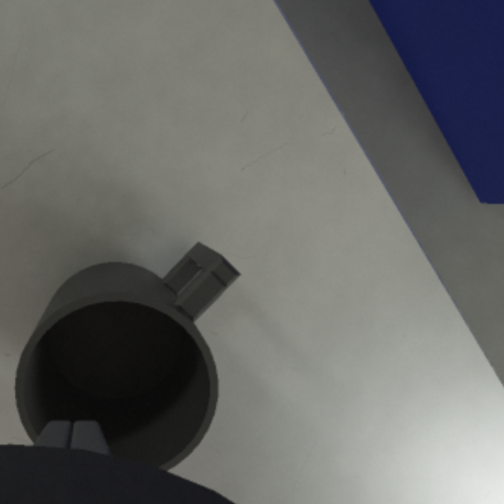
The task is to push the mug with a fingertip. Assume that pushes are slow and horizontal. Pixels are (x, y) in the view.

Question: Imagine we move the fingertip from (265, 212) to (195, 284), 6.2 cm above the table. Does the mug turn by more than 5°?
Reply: No.
